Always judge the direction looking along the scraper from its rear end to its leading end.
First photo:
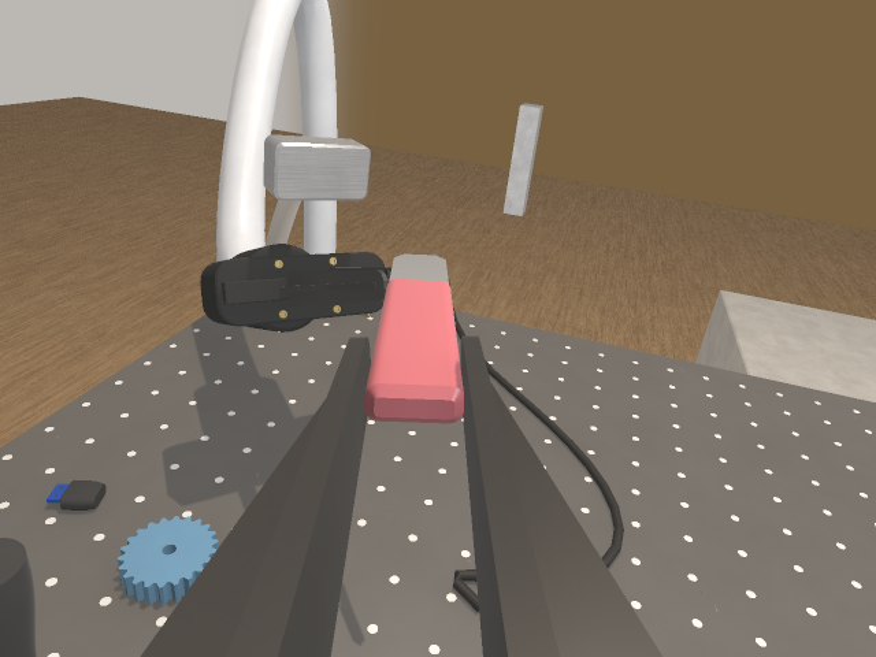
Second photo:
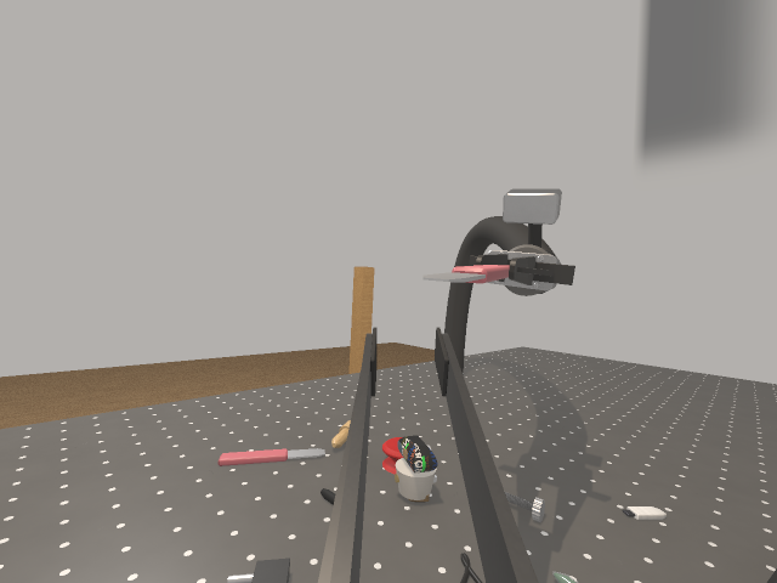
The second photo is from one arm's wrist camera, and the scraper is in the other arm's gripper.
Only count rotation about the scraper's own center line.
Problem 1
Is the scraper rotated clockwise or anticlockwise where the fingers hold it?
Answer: Clockwise

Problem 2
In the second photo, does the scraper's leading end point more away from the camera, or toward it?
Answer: Toward

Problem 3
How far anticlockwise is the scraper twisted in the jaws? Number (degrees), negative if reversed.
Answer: -3
